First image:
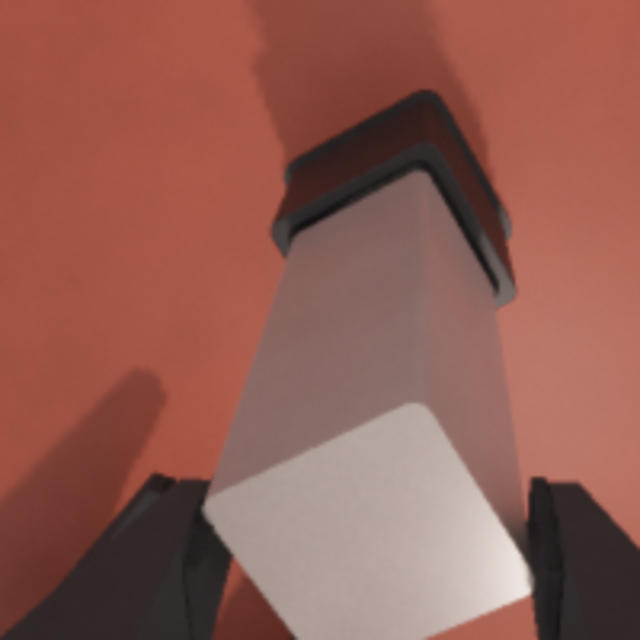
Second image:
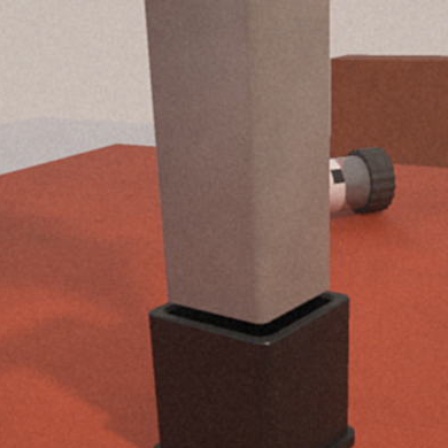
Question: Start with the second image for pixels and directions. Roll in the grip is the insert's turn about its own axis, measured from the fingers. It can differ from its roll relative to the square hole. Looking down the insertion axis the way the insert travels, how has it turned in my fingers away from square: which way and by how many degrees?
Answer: Counterclockwise, 29 degrees
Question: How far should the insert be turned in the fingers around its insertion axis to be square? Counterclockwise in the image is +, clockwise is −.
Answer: -29°
